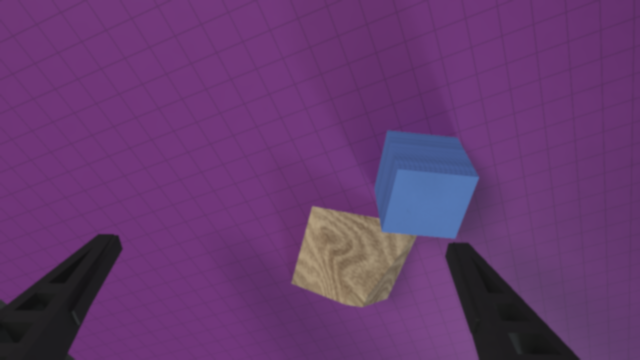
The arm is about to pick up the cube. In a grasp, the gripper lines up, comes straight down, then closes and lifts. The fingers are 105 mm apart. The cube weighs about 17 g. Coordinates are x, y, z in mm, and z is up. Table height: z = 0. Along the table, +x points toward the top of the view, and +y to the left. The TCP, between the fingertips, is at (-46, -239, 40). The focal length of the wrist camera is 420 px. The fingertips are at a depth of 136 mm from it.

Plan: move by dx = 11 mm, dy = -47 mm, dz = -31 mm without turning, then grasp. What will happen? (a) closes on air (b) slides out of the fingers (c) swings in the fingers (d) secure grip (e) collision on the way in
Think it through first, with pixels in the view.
Open fingertips: (274, 160) and (559, 167)
Their height above the table: 8 mm
Way in: clear.
The fingers overlap it by 18 mm from their tips.
Width at the pads: 26 mm
Once gripped, the pads press on it head-on.
Weight: about 17 g
Center of mass: (420, 183), 5 mm horizontally from the middle of where it's gripped
The pads can hold that.
Answer: d

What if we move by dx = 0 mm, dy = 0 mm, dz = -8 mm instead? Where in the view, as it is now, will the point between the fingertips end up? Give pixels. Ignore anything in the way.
(286, 228)

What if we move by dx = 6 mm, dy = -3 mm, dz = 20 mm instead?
(288, 280)

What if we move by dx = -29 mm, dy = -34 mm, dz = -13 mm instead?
(378, 277)

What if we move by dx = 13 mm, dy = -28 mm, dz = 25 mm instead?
(384, 275)

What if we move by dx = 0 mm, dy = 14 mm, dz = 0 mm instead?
(240, 245)

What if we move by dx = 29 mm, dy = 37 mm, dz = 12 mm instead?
(134, 195)

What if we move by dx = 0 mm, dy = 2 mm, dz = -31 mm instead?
(284, 189)
